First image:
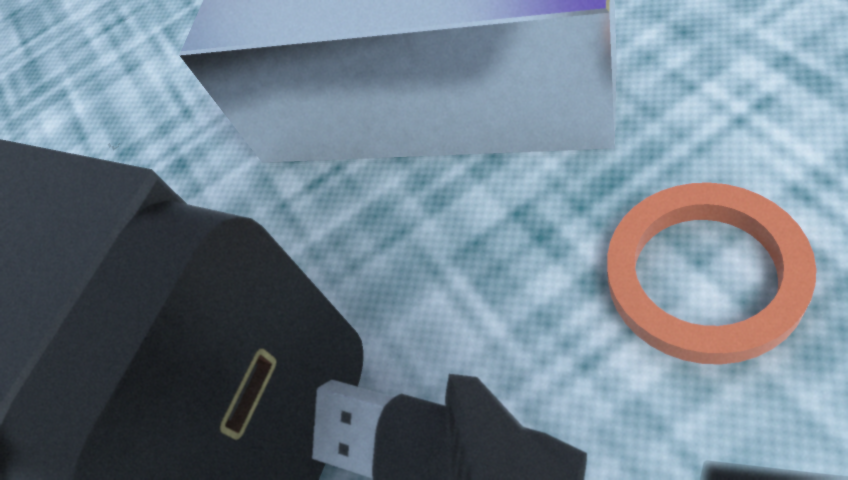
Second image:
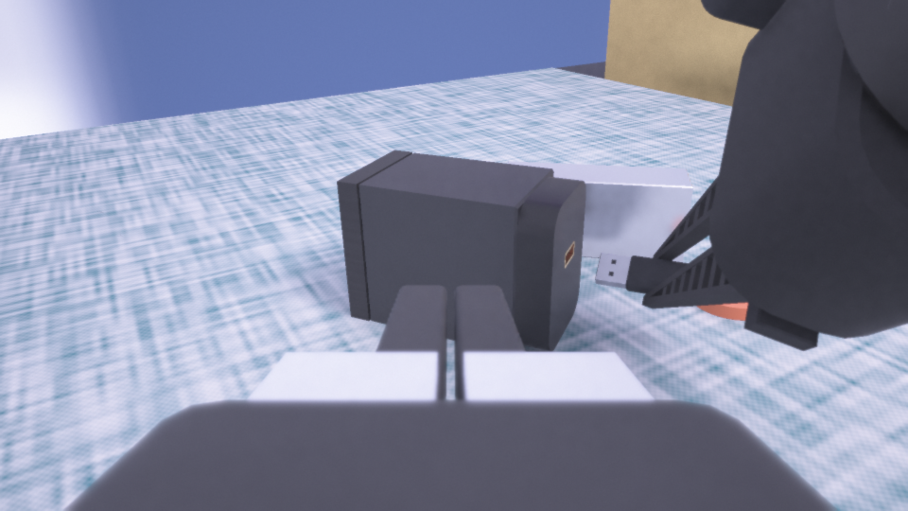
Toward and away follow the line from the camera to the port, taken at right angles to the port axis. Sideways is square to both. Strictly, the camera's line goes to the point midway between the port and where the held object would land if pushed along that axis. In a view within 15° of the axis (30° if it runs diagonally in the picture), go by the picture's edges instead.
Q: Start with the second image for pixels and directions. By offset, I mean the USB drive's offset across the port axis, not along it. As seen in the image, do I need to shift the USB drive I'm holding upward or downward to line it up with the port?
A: upward
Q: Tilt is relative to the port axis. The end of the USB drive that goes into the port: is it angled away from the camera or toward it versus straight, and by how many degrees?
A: Toward the camera, 2°
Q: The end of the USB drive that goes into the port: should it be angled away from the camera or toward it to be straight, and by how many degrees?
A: Away from the camera, 2°
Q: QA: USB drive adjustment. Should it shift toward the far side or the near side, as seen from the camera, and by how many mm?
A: Near side, 2 mm
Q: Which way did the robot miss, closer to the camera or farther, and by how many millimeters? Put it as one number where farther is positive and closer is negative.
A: +2 mm
